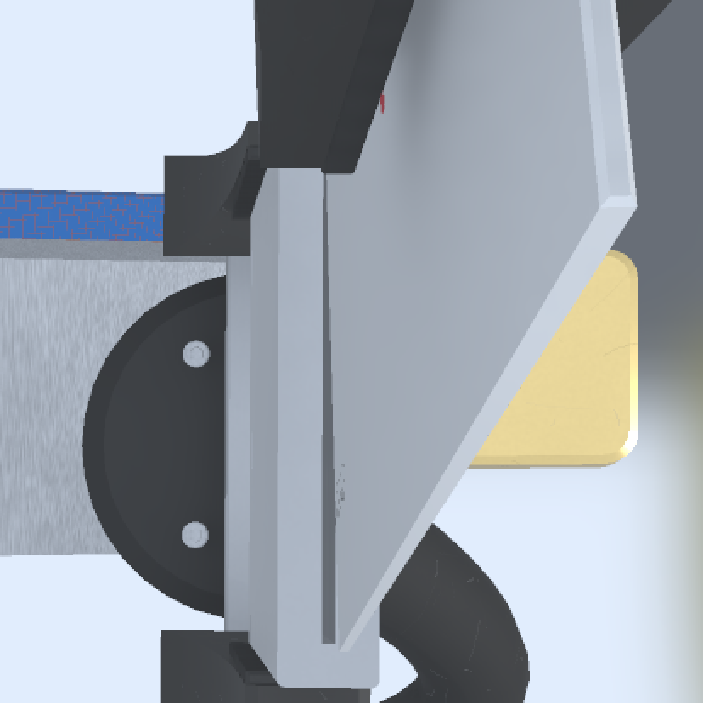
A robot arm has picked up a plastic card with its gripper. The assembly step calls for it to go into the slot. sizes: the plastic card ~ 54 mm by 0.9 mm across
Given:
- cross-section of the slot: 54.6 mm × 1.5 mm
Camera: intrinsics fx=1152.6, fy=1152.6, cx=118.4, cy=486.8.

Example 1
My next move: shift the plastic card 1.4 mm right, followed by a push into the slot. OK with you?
No. Tilt the plastic card's back end 4° right and 14° down in the image, pivoting on its tip. Then make that move, and guide it straight in.
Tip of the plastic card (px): (336, 387)
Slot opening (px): (329, 404)
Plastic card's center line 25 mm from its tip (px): (358, 280)
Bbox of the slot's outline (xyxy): [321, 174, 336, 636]
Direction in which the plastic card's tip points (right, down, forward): [0.11, 0.27, 0.96]
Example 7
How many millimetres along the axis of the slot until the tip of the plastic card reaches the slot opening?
Unclear from nearly end-on: probably 8 to 23 mm. A look from the side would settle it.
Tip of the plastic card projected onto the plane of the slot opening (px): (316, 400)
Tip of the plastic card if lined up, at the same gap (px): (350, 392)
